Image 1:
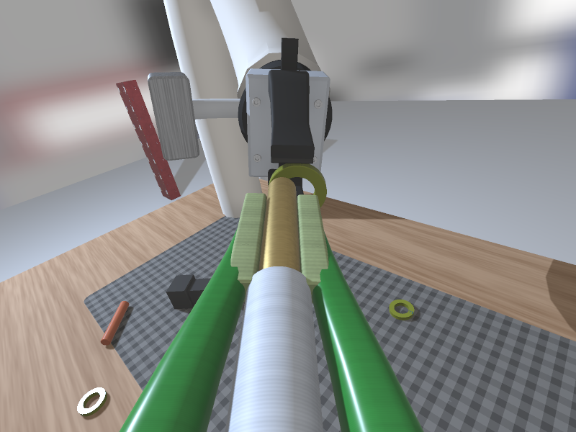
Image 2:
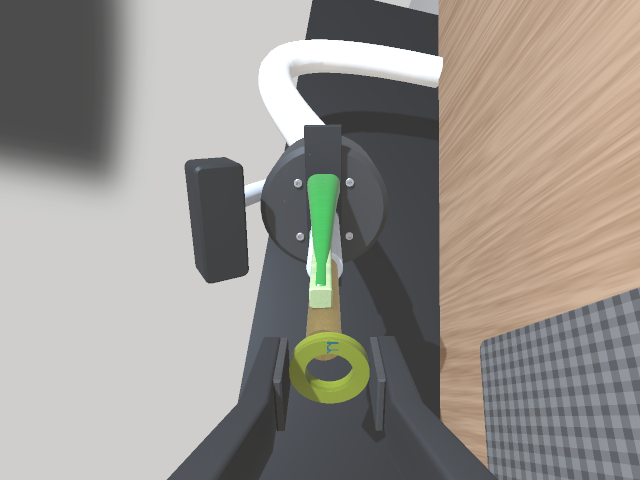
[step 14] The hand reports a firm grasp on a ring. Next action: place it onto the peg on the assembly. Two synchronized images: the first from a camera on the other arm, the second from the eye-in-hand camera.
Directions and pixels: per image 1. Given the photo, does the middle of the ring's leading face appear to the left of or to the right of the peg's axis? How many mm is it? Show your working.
Leading end at x=297, y=193, peg at x=282, y=189
Gap along the axis ≈ 0.6 mm
Pushed straight on, it lands at x=297, y=194
Its miss has a component of 15.1 px to the right
Scale that way ≈ 2.6 px/mm
Offset = 15.1 / 2.6 = 5.8 mm
Answer: 5.8 mm right

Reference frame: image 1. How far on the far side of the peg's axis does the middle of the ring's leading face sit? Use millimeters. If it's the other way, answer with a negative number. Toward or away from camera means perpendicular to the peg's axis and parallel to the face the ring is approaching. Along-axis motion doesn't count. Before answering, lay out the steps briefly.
Image 1: leading end at x=297, y=193, peg at x=282, y=189
Image 2: leading end at x=329, y=363, peg at x=323, y=345
Let g be the gap along the axis, d the offset away from image 1's camera, and s the offset to the right in image 1
s ≈ 5.8 mm
In image 1 it looks -1.1 mm out along the axis: 0.46 g - 0.89 d + 0.05 s = -1.1
In image 2 it looks 5.0 mm out along the axis: 0.6 g + 0.02 d + 0.8 s = 5.0
Solving: g = 0.5 mm, d = 1.8 mm
Answer: 1.8

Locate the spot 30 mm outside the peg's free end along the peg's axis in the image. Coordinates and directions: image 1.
x=283, y=160

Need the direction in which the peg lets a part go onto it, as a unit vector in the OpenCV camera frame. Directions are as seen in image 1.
[0.00, 0.54, -0.84]

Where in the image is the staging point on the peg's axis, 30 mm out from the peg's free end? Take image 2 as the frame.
x=322, y=431

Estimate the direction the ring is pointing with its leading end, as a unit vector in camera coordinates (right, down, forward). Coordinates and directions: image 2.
[0.02, -0.40, 0.92]

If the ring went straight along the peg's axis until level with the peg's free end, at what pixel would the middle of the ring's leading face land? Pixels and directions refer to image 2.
x=329, y=361
